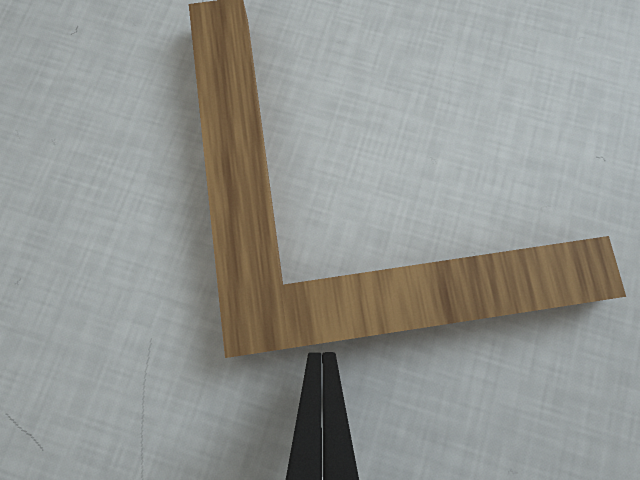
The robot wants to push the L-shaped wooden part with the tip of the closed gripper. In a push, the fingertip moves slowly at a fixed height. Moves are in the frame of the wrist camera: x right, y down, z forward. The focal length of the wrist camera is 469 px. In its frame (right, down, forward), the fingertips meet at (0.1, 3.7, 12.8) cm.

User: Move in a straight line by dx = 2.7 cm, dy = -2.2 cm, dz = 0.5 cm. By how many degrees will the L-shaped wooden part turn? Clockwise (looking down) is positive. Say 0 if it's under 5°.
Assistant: -13
